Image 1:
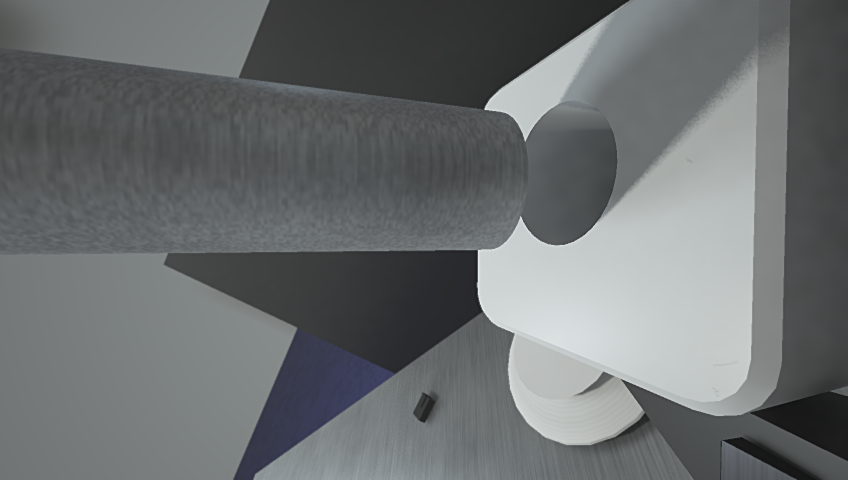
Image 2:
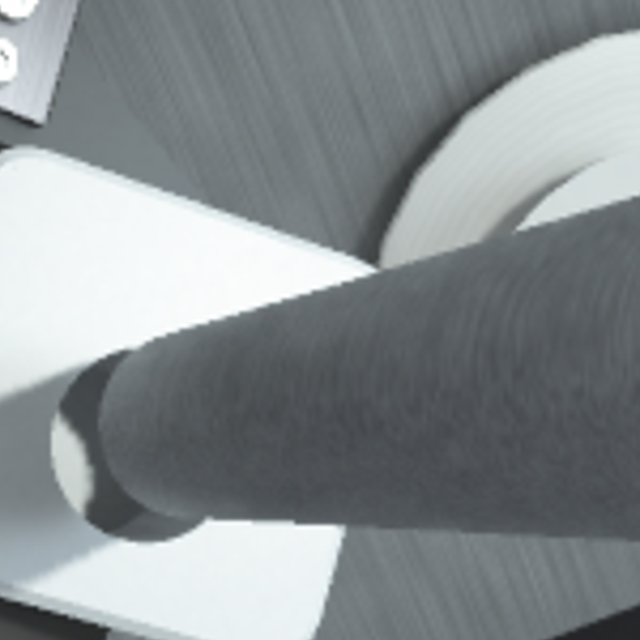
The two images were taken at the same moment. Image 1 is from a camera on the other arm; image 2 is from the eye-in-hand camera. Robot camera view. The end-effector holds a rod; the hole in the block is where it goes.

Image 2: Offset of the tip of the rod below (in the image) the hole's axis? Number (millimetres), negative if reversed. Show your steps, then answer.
Tip at x=188, y=424, hole at x=147, y=444
Gap along the axis ≈ 12.7 mm
Pushed straight in, it lands at x=155, y=429
Its miss has a component of 14.3 px up in the image
Scale that way ≈ 8.49 px/mm
Offset = 14.3 / 8.49 = 1.7 mm
Final answer: -1.7
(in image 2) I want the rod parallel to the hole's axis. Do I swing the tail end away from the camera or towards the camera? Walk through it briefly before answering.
If it were straight, the rod would be seen about 18° from end-on
It's seen about 20° from end-on
Its tail end leans 20 - 18 = 2° away from the camera, so its tip points towards the camera
Final answer: Towards
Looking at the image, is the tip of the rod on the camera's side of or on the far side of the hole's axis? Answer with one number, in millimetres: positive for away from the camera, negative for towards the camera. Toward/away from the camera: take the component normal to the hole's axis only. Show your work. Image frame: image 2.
Image 2: tip at x=188, y=424, hole at x=147, y=444
Image 1: tip at x=488, y=182, hole at x=557, y=175
Let g be the gap along the axis, d the offset away from image 2's camera, and s the offset downward in image 2
s ≈ -1.7 mm
In image 2 it looks 4.7 mm out along the axis: 0.28 g + 0.96 d + 0.02 s = 4.7
In image 1 it looks 9.6 mm out along the axis: 0.76 g + 0.52 d + 0.38 s = 9.6
Solving: g = 12.6 mm, d = 1.2 mm
Final answer: 1.2
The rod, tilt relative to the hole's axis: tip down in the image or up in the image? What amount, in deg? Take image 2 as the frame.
0°
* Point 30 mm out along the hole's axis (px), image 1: x=378, y=159
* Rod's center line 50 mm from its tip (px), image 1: x=79, y=159
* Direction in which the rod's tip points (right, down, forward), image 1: [0.95, 0.00, 0.32]
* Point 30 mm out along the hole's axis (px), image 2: x=233, y=435
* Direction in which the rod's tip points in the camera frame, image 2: [-0.27, -0.02, 0.96]
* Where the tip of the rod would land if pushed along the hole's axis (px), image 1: x=555, y=187
